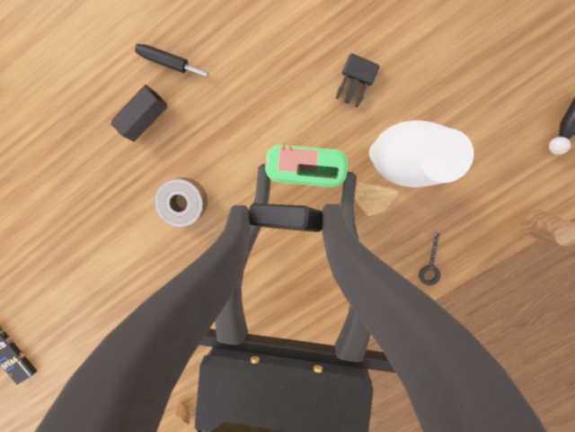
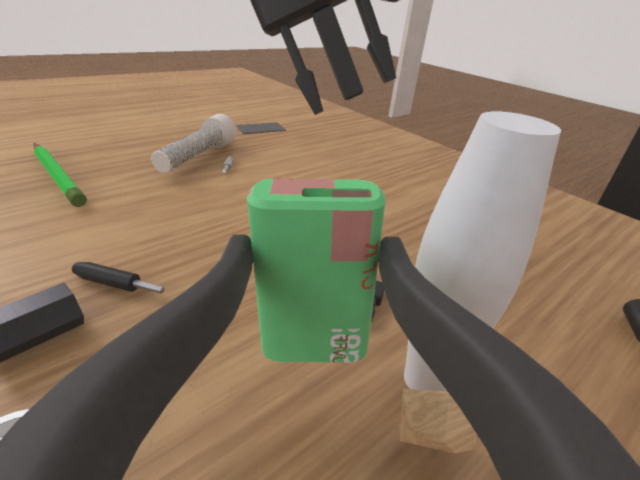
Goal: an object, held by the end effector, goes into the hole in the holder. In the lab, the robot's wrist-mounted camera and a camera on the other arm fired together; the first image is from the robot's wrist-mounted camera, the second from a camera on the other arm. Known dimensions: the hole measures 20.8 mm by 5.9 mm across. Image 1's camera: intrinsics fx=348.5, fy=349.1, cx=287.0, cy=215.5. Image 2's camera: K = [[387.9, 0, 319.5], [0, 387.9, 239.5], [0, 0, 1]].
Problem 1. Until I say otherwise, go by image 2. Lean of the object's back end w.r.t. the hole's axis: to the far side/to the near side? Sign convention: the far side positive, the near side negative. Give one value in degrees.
+12
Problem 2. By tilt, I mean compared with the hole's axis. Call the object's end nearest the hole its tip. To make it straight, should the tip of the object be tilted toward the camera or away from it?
The tip should be tilted 12° away from the camera.
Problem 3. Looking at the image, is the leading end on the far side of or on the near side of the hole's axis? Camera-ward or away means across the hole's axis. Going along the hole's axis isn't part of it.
near side
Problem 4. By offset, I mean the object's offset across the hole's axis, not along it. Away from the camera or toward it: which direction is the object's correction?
Away from the camera.
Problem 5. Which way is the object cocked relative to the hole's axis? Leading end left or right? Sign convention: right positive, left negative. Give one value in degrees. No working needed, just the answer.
+25
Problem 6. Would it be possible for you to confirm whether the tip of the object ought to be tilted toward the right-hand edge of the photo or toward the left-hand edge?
It ought to be tilted toward the left-hand edge.
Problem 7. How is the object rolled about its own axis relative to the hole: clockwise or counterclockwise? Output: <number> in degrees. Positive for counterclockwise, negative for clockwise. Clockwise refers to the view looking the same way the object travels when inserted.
+3
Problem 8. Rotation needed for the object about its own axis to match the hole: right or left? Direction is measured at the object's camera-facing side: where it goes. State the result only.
left
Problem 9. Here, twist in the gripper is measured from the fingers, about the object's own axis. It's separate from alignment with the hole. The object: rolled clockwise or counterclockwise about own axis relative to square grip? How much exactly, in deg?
clockwise, 8 degrees
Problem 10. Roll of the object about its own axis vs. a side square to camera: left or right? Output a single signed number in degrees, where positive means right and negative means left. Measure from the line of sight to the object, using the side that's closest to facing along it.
+6
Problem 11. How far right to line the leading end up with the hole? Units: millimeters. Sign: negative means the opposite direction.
-3
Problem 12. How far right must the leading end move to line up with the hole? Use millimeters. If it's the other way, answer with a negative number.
-3
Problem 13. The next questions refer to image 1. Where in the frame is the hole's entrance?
(317, 171)
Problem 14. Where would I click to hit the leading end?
(314, 223)
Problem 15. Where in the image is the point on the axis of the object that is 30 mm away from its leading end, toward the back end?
(278, 216)
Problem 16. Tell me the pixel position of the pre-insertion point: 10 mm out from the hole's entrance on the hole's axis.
(317, 172)
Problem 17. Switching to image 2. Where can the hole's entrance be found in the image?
(337, 192)
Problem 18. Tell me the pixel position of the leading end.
(354, 97)
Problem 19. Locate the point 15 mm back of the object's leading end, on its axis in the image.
(326, 22)
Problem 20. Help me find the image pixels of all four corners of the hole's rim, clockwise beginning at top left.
(302, 187), (370, 188), (373, 197), (301, 196)
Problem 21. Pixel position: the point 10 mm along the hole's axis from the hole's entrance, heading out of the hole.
(338, 160)
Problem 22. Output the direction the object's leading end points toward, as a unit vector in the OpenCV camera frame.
[0.40, 0.87, 0.30]
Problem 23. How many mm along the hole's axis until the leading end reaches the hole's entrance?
32 mm
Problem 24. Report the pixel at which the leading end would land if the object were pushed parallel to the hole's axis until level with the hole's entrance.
(346, 228)
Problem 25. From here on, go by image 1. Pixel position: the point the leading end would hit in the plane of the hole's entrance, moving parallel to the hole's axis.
(316, 211)
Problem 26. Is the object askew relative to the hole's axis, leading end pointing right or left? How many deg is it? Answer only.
right, 23 degrees
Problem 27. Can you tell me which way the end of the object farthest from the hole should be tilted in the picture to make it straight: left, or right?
Right
